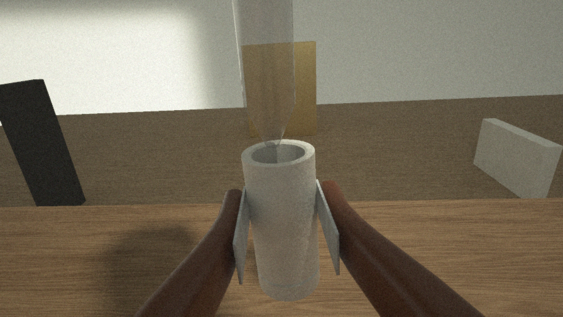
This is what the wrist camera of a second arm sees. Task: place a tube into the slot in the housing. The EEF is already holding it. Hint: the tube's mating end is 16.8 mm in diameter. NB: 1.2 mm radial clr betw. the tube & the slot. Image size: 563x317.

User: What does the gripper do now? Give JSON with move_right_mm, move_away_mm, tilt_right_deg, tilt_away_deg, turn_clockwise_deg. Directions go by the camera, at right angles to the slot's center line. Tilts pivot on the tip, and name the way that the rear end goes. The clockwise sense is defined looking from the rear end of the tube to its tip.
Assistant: {"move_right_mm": 1.7, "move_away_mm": 0.9, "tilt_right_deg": -1, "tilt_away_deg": 4, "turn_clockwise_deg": 0}
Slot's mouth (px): (277,151)
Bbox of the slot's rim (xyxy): [250, 142, 305, 162]
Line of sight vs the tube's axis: 66 degrees
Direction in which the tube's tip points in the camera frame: [0.05, 0.89, 0.45]
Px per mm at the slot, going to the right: 2.8
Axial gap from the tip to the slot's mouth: 3 mm
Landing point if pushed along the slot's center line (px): (273,153)
